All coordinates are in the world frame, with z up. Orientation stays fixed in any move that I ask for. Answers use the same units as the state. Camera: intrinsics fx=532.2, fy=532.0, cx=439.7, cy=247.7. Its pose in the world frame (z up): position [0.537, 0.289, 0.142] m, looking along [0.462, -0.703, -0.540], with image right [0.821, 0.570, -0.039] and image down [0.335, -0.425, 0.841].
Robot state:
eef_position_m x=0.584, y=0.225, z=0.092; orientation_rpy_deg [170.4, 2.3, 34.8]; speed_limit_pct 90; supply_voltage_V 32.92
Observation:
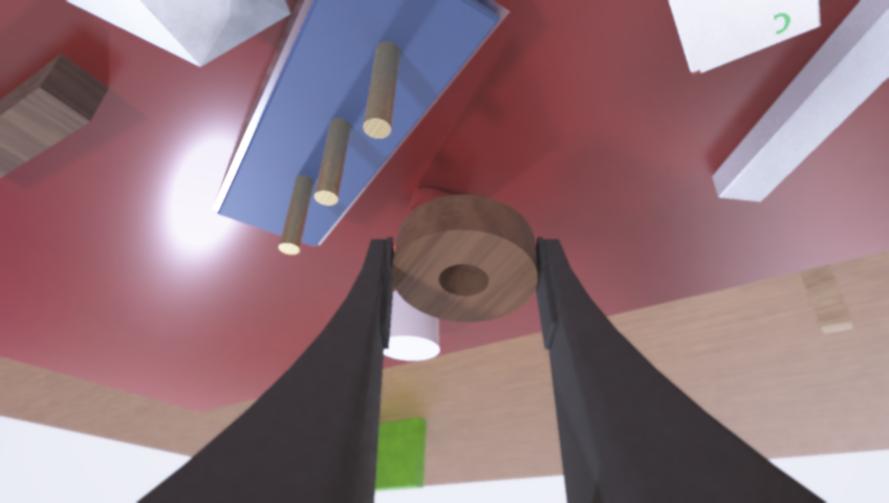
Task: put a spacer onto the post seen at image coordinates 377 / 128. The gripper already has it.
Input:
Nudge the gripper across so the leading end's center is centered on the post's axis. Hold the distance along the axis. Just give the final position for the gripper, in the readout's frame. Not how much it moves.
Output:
x=0.571, y=0.208, z=0.092
